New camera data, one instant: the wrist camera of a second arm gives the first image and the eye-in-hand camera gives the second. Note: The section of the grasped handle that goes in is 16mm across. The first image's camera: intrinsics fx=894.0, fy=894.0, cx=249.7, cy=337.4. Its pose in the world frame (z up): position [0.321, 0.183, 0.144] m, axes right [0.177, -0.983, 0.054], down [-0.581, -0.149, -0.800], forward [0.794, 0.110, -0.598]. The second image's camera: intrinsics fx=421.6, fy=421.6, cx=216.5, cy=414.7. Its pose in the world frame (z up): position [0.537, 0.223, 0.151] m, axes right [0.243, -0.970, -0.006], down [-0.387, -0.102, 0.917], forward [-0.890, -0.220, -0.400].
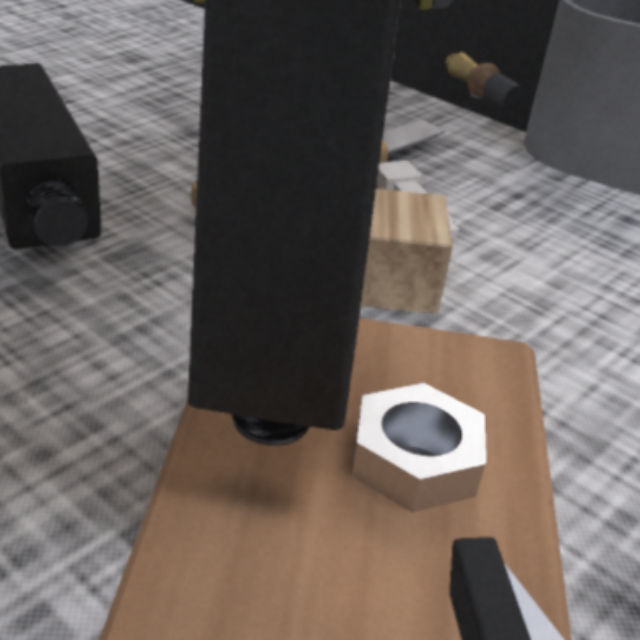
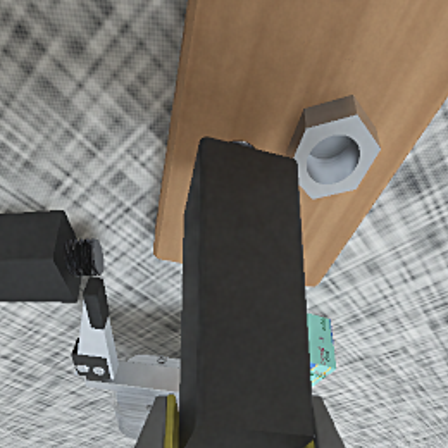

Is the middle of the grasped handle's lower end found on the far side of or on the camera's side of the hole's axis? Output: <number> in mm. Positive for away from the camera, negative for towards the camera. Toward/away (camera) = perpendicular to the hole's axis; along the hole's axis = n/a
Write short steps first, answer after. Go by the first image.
The first image: tip at (271, 420), hole at (422, 428)
The second image: tip at (236, 163), hole at (332, 161)
Let g be the gap along the axis, d the offset away from the first image's camera, and s the offset to the right in the first image
s ≈ -29.5 mm
In the first image it looks -5.4 mm out along the axis: 0.76 g + 0.65 d + 0.07 s = -5.4
In the second image it looks -8.0 mm out along the axis: 0.61 g - 0.64 d + 0.47 s = -8.0
Solving: g = 1.9 mm, d = -7.4 mm
Answer: -7.4
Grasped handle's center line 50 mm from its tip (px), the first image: (291, 191)
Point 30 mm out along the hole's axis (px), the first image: (450, 304)
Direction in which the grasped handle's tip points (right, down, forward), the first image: [-0.05, 0.80, 0.60]
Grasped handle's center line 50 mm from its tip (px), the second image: (238, 291)
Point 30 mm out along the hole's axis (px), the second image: (343, 231)
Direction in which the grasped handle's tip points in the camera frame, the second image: [0.01, -0.92, 0.40]
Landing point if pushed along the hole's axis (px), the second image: (236, 159)
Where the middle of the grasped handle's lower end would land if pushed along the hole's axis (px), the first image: (270, 427)
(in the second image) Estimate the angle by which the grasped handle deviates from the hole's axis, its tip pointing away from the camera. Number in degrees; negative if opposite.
0
